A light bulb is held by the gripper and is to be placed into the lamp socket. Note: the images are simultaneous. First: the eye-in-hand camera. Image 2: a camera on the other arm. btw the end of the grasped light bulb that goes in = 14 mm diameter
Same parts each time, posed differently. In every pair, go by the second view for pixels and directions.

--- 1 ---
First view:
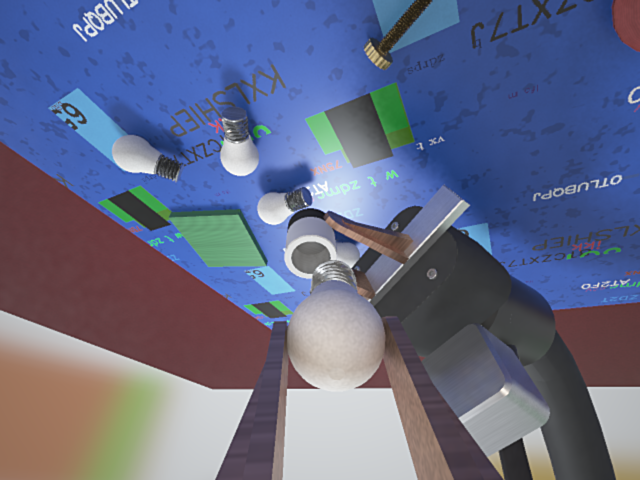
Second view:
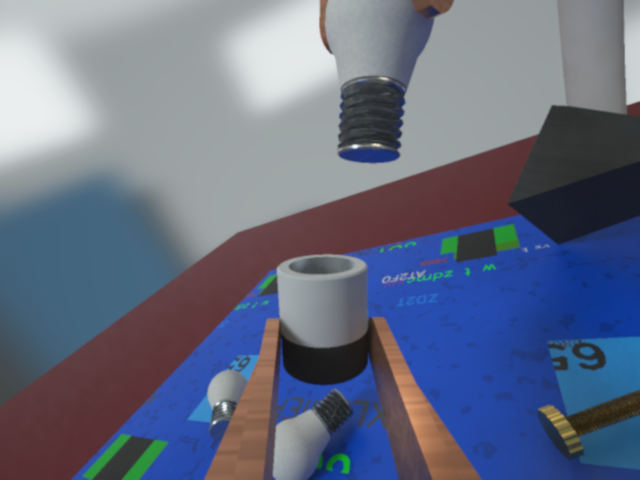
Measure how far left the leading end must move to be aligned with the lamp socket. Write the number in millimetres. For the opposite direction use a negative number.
11
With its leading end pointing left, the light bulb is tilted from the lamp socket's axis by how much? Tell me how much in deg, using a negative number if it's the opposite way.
5
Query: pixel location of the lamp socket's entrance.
(321, 264)

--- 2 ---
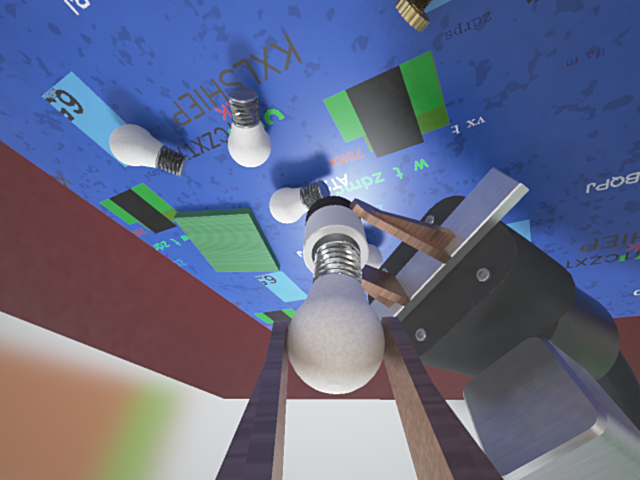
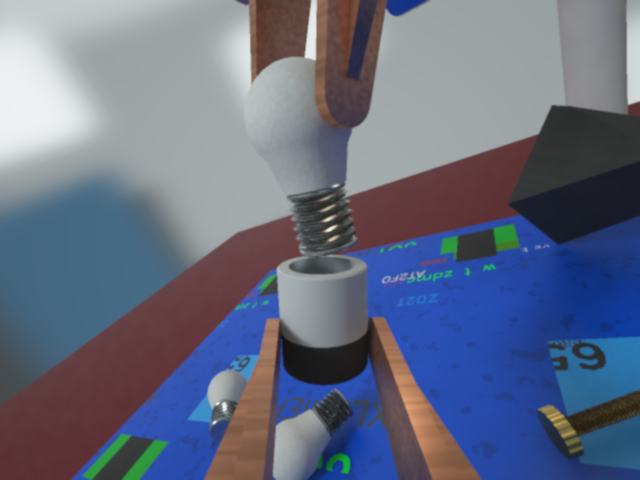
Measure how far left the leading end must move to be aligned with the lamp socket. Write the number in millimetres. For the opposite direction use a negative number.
2
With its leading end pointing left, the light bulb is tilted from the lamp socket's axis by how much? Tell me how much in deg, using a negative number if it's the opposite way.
-11
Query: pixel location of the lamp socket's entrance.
(321, 264)

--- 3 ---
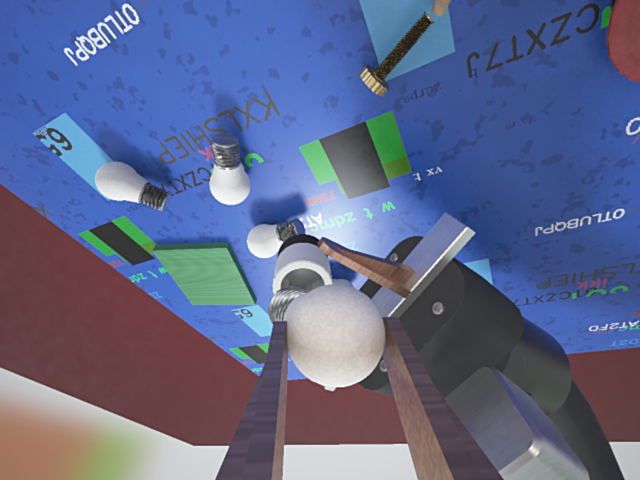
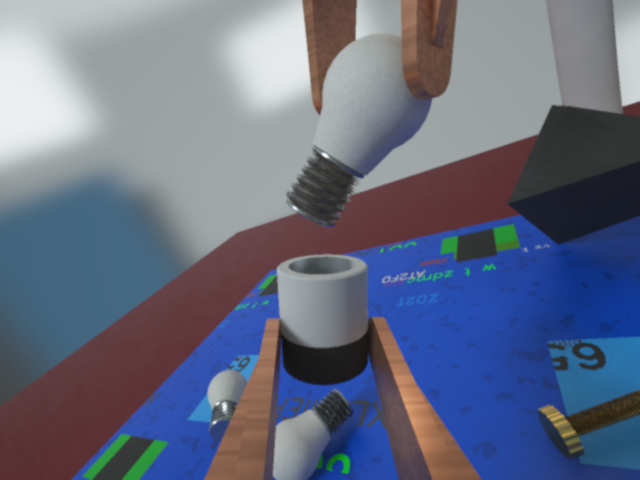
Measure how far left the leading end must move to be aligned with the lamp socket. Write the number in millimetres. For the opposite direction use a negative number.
-3
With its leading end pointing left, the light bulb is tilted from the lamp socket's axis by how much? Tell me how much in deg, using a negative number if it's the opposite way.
32
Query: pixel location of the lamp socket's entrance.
(321, 264)

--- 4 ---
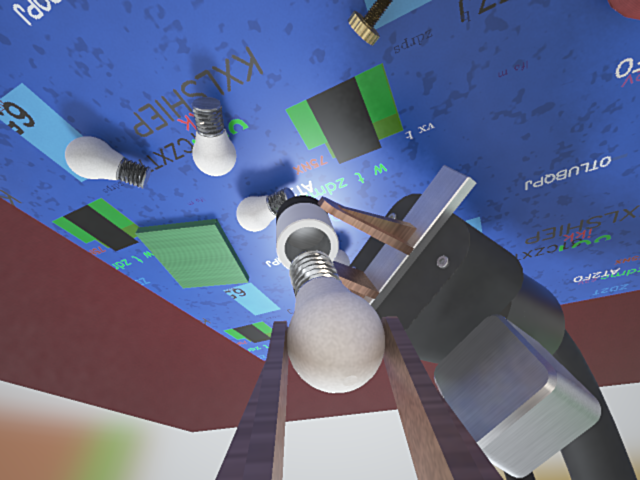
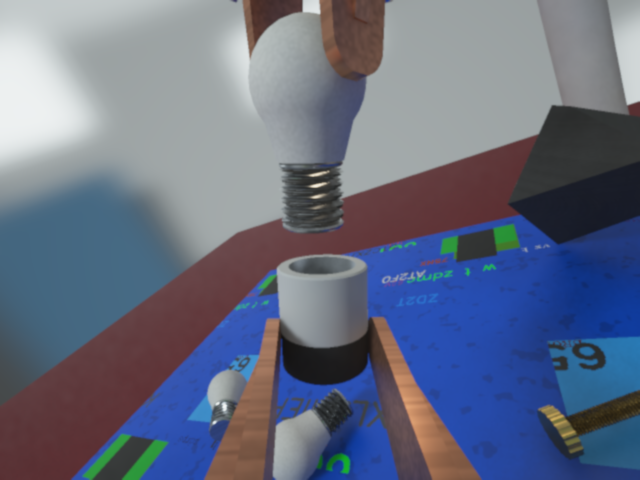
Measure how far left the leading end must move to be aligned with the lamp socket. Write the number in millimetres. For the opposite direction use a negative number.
-2
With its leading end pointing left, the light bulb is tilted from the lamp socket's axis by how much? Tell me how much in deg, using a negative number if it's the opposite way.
0
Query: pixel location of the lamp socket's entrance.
(321, 264)
